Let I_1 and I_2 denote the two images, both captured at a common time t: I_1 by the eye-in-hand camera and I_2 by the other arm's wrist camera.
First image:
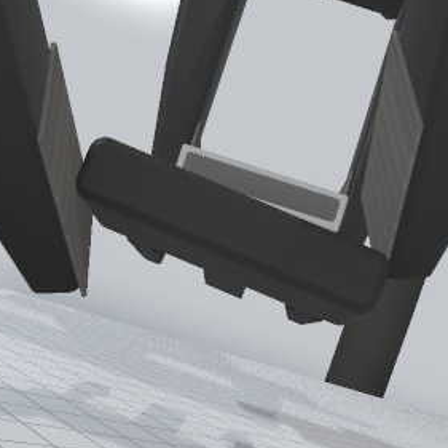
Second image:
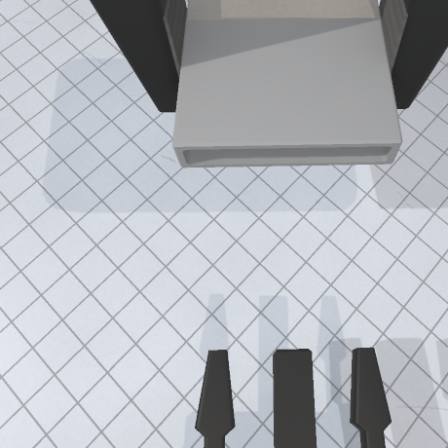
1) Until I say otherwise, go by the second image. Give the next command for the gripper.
Roll the grasped clip 5 degrees anticlockwise, as seen from its rear end. Move the grasped clip 24.2 mm toward the viewer. Then push it straight in.
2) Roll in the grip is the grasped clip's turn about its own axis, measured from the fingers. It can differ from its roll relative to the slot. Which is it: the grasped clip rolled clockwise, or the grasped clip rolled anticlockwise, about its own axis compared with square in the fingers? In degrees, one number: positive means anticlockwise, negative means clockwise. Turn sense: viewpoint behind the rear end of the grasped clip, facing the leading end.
-25
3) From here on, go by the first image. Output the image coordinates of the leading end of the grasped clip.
(228, 279)
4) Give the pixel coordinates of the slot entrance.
(260, 186)
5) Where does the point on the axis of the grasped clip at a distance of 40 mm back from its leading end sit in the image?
(232, 228)
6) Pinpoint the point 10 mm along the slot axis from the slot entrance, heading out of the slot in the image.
(263, 172)
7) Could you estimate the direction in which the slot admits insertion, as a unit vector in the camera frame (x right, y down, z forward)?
[-0.02, 0.05, 1.00]
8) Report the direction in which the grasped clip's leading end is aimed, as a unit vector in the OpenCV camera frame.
[-0.02, 0.04, 1.00]
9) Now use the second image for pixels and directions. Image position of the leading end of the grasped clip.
(291, 350)
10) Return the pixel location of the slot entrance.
(287, 155)
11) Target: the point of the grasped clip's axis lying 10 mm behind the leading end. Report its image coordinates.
(293, 414)
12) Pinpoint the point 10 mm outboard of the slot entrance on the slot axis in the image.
(289, 213)
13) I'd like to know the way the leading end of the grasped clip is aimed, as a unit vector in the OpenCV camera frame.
[-0.03, -0.88, 0.48]
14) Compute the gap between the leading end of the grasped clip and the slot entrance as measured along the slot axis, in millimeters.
26.4 mm
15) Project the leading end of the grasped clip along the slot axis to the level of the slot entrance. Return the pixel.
(287, 212)
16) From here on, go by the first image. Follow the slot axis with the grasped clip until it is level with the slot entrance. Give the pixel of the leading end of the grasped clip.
(226, 299)
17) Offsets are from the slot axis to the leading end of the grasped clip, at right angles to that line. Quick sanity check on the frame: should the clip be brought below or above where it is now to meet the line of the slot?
Above
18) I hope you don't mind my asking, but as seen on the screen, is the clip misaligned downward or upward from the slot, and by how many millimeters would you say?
Downward, 23.1 mm
